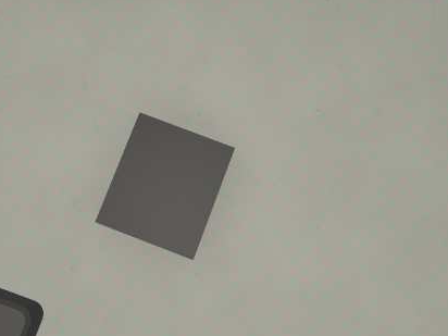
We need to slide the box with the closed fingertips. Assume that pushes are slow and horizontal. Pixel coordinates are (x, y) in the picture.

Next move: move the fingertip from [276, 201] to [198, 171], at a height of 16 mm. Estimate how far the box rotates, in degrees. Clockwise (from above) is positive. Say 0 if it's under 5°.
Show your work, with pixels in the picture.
In the picture, it goes mostly left.
The center of mass is at [166, 186].
The push's line passes above the center of mass.
Pushing left, above the center of mass, turns it counterclockwise.
Answer: -13
